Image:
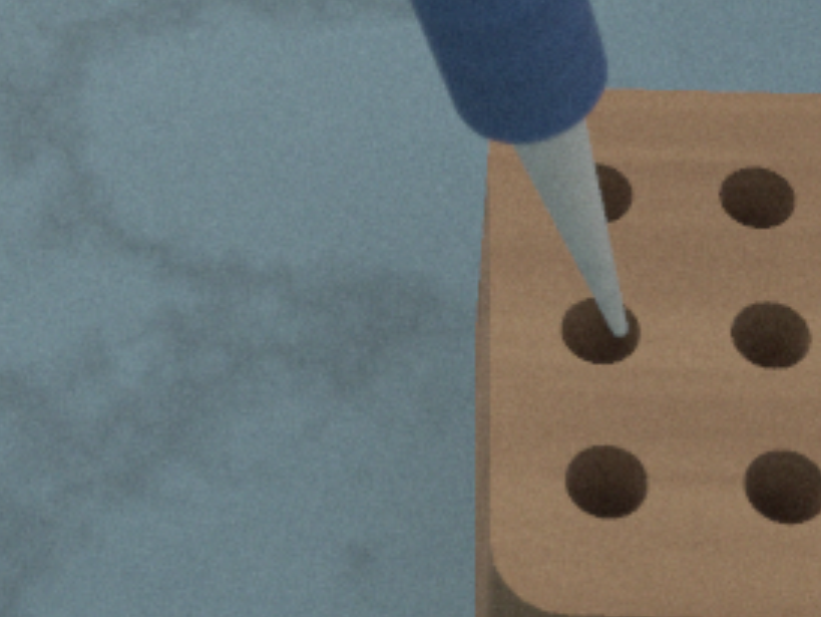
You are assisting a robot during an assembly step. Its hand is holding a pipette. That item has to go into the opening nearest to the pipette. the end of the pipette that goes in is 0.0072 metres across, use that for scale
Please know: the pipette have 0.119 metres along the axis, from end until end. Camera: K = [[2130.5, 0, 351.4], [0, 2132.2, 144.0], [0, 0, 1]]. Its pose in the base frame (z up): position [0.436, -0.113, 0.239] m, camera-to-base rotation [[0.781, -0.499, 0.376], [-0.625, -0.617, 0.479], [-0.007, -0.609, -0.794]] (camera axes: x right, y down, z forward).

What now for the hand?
Swing the pipette's rear end 14° to the right and 7° away from the viewer, pivoting on its tip. Shift the pipette 1.3 mm to the right and 1.6 mm toward the viewer. Then guide it straight in.
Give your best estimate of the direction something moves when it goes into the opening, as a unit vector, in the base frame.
[0.00, 0.00, -1.00]
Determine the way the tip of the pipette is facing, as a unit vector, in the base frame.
[0.24, -0.12, -0.96]
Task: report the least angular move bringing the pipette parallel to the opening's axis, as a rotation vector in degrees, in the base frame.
[7, 14, 0]
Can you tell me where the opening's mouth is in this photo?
(606,481)
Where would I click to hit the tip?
(619,329)
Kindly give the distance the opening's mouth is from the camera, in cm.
22.5 cm
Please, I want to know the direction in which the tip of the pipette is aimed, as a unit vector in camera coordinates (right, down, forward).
[0.27, 0.54, 0.80]
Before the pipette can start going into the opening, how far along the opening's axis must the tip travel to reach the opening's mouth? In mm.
26.4 mm
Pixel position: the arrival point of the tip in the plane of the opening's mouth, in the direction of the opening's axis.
(596,465)
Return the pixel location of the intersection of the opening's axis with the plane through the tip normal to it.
(631,345)
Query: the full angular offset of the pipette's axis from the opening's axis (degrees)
16°
